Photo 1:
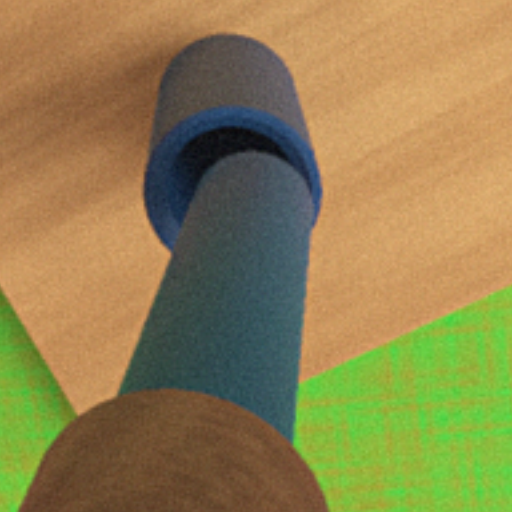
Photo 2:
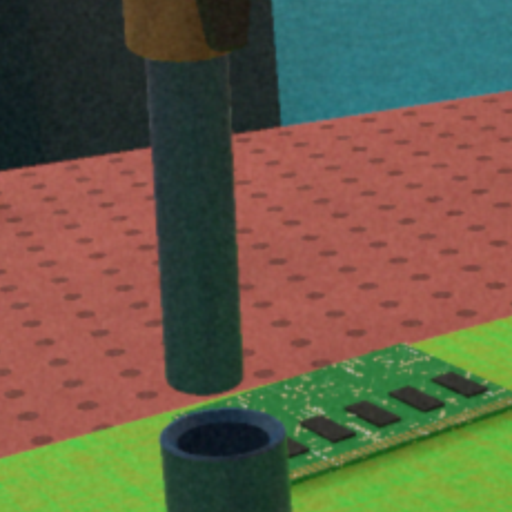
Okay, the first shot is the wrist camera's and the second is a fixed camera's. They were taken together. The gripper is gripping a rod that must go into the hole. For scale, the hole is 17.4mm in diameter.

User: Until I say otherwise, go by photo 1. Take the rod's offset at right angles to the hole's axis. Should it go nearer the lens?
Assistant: No
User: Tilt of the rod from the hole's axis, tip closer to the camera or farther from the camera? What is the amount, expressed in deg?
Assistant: 1 deg farther
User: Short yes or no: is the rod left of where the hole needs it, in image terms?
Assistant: No
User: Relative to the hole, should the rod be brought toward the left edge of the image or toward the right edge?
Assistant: It should be brought toward the left edge.
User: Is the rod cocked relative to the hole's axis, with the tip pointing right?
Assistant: Yes
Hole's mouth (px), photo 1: (232, 193)
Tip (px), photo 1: (252, 209)
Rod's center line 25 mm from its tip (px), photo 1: (233, 290)
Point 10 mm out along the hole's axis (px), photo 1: (233, 220)
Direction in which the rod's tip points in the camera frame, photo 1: [0.19, -0.20, 0.96]
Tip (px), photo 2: (204, 376)
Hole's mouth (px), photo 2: (222, 432)
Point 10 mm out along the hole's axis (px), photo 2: (218, 382)
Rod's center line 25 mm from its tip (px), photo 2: (197, 254)
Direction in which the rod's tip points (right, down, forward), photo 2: [0.08, 0.95, 0.32]
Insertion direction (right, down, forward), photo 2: [0.10, 0.97, 0.21]
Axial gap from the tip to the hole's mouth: 11 mm
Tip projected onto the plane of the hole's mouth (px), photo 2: (209, 429)
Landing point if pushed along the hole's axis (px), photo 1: (250, 181)
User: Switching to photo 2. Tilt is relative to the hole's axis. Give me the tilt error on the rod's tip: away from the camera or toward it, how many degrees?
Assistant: Away from the camera, 6°
